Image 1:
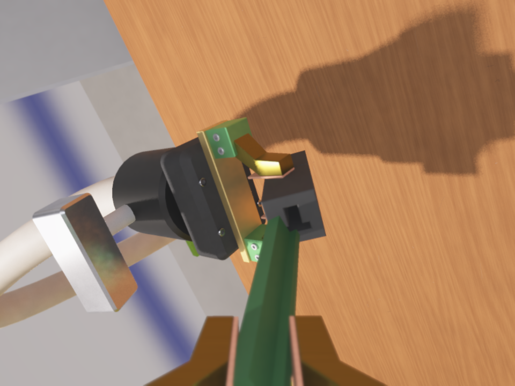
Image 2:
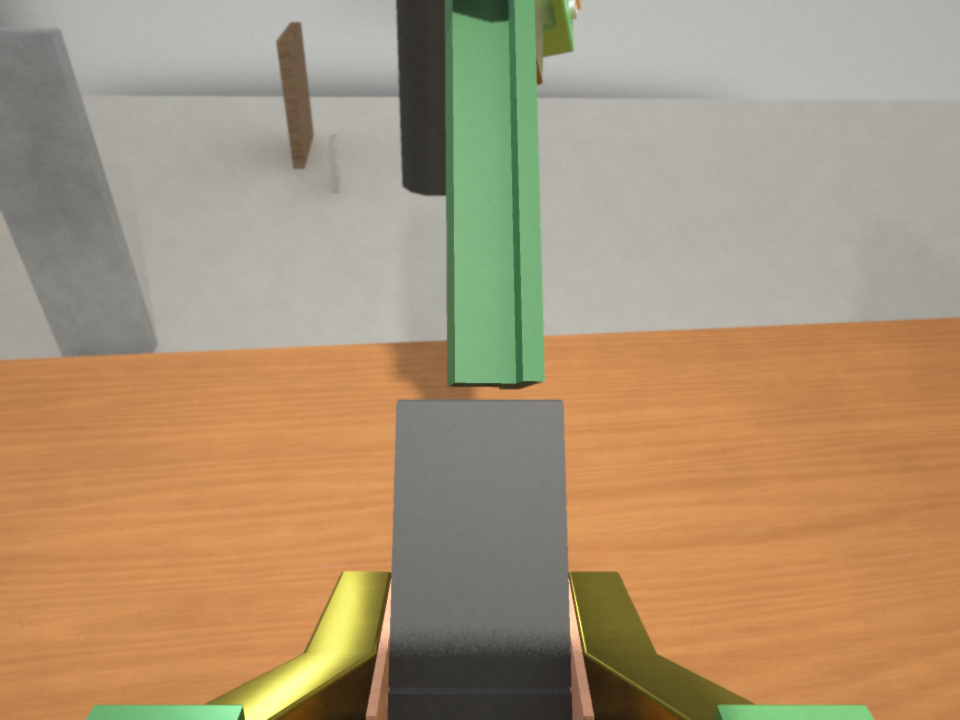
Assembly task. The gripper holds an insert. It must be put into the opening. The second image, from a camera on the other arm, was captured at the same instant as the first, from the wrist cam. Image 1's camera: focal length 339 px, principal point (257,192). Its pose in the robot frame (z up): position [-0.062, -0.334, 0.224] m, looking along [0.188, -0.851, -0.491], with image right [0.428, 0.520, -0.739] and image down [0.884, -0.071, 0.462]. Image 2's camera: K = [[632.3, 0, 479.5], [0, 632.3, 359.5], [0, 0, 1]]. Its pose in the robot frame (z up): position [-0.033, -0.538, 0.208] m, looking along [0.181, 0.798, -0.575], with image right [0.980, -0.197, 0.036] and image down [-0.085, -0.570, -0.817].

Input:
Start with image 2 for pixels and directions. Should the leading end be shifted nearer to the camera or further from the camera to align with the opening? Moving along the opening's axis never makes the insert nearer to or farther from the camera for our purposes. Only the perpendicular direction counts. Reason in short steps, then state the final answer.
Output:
Image 2: leading end at (491,385), opening at (480,410)
Image 1: leading end at (280,229), opening at (294,219)
Let g be the gap along the axis, d the offset away from image 2's camera, and s the offset to the right in image 2
s ≈ 1.9 mm
In image 2 it looks 3.9 mm out along the axis: 0.99 g - 0.13 d = 3.9
In image 1 it looks -6.5 mm across the axis (right is positive): 0.98 d + 0.19 s = -6.5
Solving: g = 3.0 mm, d = -7.0 mm
=> further
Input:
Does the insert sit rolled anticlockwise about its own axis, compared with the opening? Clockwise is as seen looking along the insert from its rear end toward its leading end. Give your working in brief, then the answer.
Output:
Across its leading end, its midline runs from (451,384) to (530,385)
Matched to the opening, that would run from (450,385) to (532,384)
So it's rolled about 14° anticlockwise
=> yes
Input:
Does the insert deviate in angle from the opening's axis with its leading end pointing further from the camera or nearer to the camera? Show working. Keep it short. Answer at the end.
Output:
Leading end at (491,385)
50 mm back along its center line: (487,88)
If it were straight, that would be at (490,101)
The difference has a component of 12.9 px nearer to the camera
At about 3.64 px/mm, that's 12.9 / 3.64 = 3.5 mm
Its rear end leans asin(3.5 / 50) = 4° that way, so its leading end points further from the camera
=> further
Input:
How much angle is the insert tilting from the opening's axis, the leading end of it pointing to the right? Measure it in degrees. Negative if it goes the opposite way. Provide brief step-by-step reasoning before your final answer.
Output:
Leading end at (491,385)
50 mm back along its center line: (487,88)
If it were straight, that would be at (490,101)
The difference has a component of 3.5 px to the left
At about 5.86 px/mm, that's 3.5 / 5.86 = 0.6 mm
Its rear end leans asin(0.6 / 50) = 1° that way, so its leading end points to the right
=> 1
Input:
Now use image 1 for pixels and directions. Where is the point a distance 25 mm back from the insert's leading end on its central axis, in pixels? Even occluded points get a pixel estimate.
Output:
(275,259)
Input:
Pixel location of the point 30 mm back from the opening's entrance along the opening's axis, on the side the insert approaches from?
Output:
(296,254)
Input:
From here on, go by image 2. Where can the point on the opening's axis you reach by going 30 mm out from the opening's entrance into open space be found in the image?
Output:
(480,241)
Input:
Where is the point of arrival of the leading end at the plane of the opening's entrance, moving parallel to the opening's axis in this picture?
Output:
(491,404)
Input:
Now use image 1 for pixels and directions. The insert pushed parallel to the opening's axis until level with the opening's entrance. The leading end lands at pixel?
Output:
(280,226)
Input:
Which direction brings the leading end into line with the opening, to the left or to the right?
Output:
right
